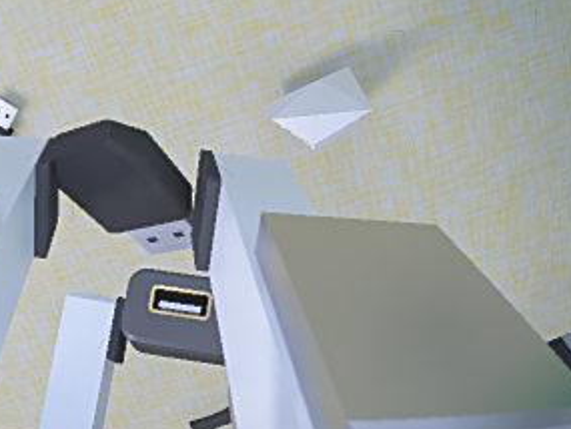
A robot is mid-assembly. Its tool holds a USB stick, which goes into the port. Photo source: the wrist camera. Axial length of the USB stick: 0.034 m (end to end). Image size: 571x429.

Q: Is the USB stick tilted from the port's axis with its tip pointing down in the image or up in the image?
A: down
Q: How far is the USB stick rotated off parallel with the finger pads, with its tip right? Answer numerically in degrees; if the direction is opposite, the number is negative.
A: +33
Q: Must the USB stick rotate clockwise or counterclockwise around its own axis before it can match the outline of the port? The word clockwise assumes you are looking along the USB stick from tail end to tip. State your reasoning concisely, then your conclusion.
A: Across its tip, its midline runs from (152,245) to (208,234)
Matched to the port, that would run from (152,241) to (208,239)
So it's rolled about 9° counterclockwise
Answer: clockwise
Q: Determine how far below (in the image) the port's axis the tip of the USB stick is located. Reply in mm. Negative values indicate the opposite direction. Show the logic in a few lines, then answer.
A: Tip at (179,240), port at (180,302)
Gap along the axis ≈ 27.5 mm
Pushed straight in, it lands at (183,277)
Its miss has a component of 24.7 px up in the image
Scale that way ≈ 4.18 px/mm
Offset = 24.7 / 4.18 = 5.9 mm
Answer: -5.9
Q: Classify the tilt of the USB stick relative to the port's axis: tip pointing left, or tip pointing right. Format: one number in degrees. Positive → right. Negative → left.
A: +24
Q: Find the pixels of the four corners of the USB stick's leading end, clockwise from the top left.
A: (152,235), (208,224), (208,245), (151,256)
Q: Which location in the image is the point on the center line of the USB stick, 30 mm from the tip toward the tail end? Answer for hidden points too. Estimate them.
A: (95,153)
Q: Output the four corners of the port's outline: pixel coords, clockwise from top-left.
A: (155,287), (209,295), (206,317), (151,309)
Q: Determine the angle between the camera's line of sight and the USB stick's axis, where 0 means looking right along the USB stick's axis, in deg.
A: 39°
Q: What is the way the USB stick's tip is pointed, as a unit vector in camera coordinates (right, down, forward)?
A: [0.48, 0.51, 0.71]
